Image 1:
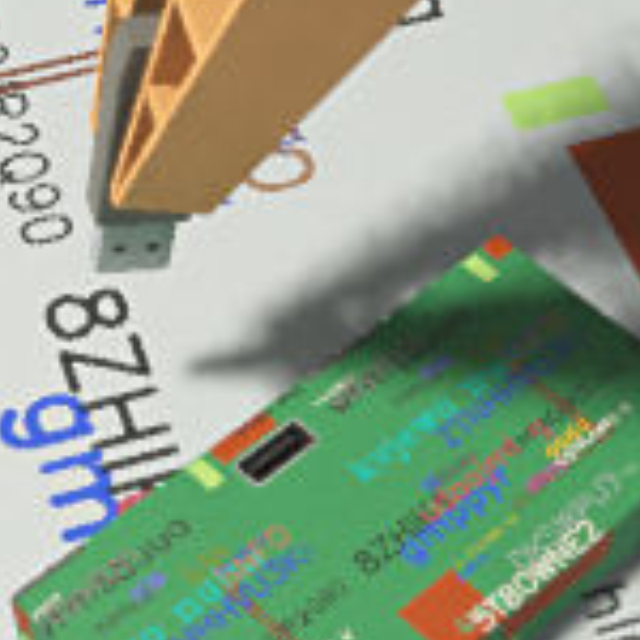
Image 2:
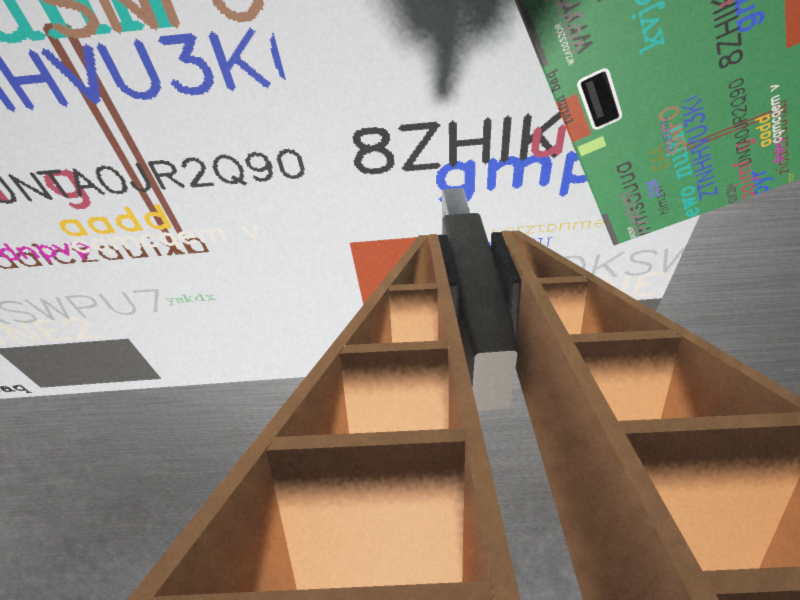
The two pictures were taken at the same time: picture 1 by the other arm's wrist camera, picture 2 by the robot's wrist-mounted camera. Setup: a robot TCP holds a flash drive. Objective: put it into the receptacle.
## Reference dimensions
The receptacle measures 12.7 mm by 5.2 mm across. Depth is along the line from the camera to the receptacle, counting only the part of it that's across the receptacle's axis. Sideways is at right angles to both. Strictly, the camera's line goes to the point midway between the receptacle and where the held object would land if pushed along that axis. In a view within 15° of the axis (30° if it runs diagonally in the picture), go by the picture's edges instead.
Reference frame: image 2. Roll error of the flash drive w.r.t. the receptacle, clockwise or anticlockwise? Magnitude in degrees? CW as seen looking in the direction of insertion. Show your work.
Across its tip, its midline runs from [441, 213] to [462, 212]
Matched to the receptacle, that would run from [442, 217] to [461, 207]
So it's rolled about 28° clockwise
Final answer: clockwise, 28 deg
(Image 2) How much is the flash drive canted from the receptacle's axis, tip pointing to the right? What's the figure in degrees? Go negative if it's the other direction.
-6
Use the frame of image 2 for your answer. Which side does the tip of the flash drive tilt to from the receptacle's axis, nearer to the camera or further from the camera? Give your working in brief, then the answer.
Tip at [452, 212]
30 mm back along its center line: [474, 306]
If it were straight, that would be at [466, 328]
The difference has a component of 17.6 px nearer to the camera
At about 3.38 px/mm, that's 17.6 / 3.38 = 5.2 mm
Its rear end leans asin(5.2 / 30) = 10° that way, so its tip points further from the camera
Final answer: further
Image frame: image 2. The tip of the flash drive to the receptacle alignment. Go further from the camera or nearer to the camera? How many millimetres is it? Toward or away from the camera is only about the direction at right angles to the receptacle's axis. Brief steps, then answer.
Image 2: tip at [452, 212], receptacle at [600, 100]
Image 1: tip at [128, 262], receptacle at [276, 452]
Let g be the gap along the axis, d the offset away from image 2's camera, and s the offset to the right in image 2
s ≈ -34.9 mm
In image 2 it looks 6.9 mm out along the axis: 0.62 g + 0.77 d + 0.17 s = 6.9
In image 1 it looks 30.7 mm out along the axis: 0.6 g - 0.44 d - 0.67 s = 30.7
Solving: g = 15.4 mm, d = 4.3 mm
Final answer: nearer, 4.3 mm
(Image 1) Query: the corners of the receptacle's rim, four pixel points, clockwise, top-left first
[235, 465], [294, 421], [317, 440], [257, 484]
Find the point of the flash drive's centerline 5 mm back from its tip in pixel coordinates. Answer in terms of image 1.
[132, 240]
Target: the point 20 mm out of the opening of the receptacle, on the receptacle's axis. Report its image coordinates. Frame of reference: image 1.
[274, 371]
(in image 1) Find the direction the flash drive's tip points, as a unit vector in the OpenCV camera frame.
[-0.19, 0.56, 0.81]
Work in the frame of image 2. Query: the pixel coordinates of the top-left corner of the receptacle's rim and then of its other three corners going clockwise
[579, 82], [605, 69], [619, 117], [595, 127]
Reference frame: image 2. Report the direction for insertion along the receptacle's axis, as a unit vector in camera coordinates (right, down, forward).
[-0.03, -0.79, 0.61]
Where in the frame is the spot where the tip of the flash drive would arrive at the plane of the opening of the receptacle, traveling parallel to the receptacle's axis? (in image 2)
[446, 166]
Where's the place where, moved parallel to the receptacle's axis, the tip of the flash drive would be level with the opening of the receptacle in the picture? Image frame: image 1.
[135, 325]
